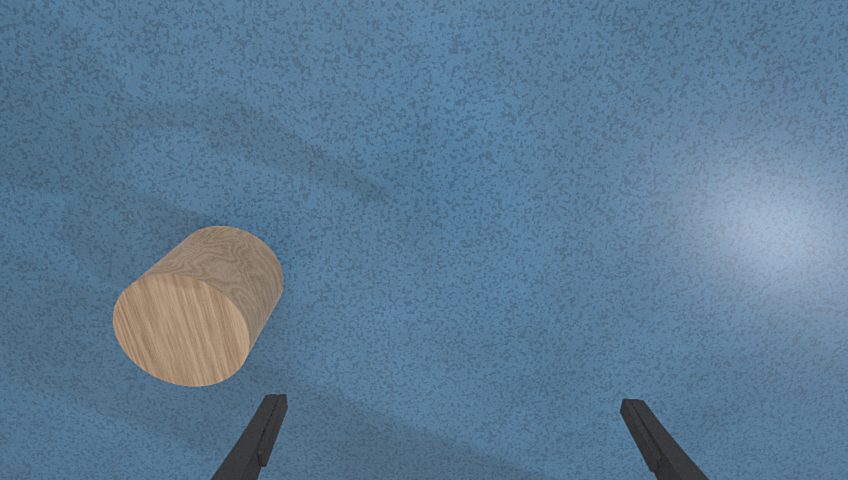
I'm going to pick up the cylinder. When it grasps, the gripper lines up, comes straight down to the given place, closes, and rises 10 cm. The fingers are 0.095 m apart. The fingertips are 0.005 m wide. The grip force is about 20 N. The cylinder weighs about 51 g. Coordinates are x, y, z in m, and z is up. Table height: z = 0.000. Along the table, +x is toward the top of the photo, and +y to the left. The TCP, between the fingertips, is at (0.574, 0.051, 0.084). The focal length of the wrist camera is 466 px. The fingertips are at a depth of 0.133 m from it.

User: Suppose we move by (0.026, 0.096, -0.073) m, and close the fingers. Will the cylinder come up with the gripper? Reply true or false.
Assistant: false
